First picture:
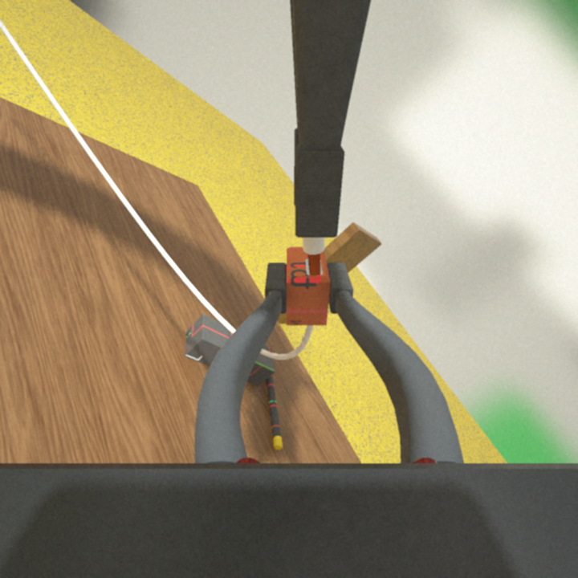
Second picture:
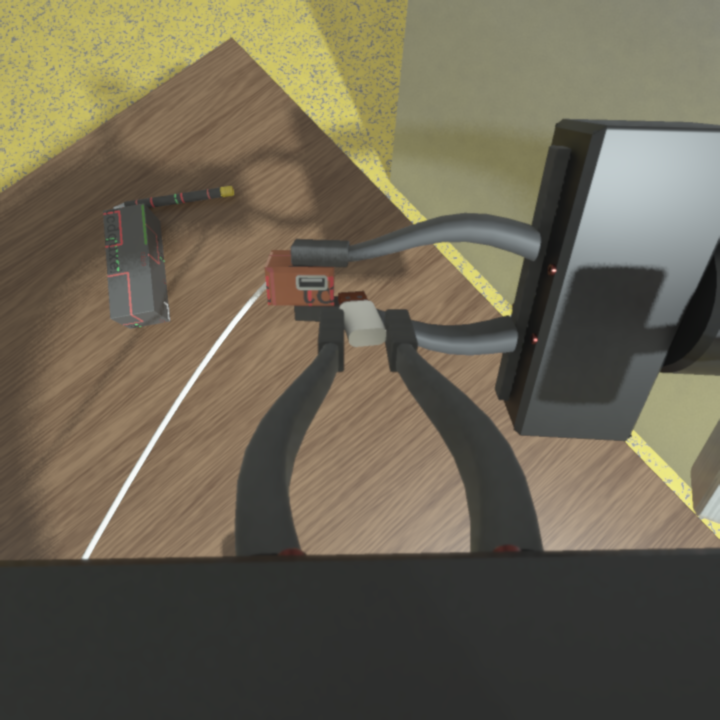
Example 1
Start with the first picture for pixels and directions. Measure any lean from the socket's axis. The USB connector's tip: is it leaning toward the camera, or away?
away
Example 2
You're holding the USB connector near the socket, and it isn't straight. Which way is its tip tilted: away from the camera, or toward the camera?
away
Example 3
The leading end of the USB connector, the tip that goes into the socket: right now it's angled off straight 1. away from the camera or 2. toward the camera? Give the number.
1
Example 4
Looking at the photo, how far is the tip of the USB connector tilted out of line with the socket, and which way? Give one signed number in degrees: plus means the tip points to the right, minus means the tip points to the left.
4°
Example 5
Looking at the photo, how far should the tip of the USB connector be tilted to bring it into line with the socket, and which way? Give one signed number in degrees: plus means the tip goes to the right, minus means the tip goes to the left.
-4°
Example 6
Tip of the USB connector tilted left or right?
Right
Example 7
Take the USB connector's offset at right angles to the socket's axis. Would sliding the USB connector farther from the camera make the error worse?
No
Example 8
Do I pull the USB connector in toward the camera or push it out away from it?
Push it out away from the camera, 18 mm.
